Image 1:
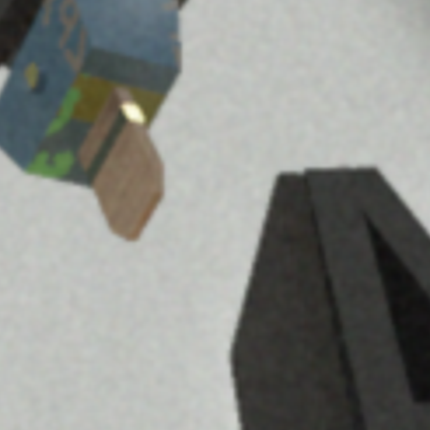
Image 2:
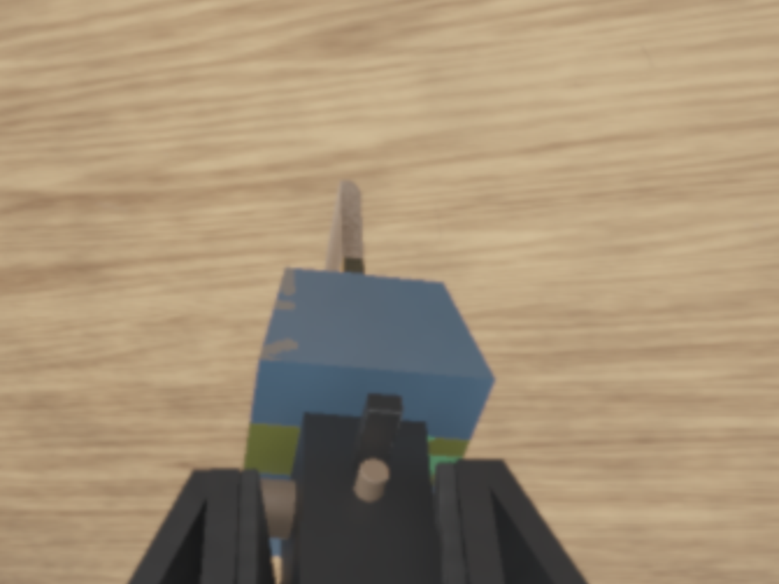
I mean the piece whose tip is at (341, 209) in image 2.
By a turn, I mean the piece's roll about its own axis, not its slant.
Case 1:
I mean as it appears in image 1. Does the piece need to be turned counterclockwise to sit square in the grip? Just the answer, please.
no

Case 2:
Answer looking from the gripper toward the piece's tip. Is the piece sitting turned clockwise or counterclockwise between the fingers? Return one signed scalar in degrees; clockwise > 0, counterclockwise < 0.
10

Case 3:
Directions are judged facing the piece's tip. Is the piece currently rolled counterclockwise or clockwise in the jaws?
counterclockwise

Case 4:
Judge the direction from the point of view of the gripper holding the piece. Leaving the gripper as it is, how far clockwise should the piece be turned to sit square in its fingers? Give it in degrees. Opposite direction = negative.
-10
